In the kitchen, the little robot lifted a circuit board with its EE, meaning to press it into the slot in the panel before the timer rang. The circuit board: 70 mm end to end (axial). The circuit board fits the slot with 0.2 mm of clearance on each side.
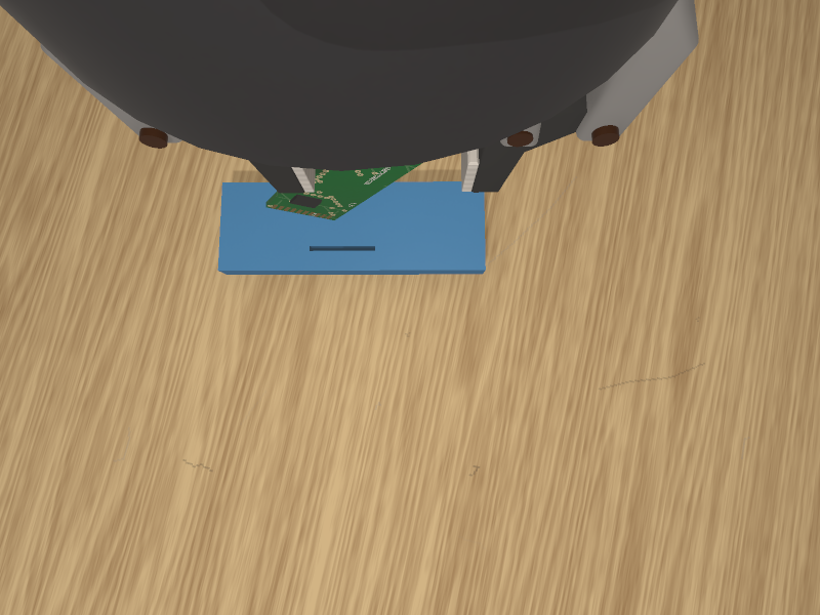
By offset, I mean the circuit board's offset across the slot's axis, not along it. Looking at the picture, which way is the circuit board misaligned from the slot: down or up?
Up
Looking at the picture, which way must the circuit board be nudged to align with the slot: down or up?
Down
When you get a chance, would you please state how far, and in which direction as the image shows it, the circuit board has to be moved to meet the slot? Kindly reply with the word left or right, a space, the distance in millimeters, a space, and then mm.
right 11 mm
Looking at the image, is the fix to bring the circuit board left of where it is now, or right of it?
The fix is to bring it right.
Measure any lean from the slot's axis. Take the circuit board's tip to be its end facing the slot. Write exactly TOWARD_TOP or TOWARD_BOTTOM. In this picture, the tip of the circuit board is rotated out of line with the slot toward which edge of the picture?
TOWARD_BOTTOM
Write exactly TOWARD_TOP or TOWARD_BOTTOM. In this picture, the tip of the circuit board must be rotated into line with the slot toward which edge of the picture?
TOWARD_TOP
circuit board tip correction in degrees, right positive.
34
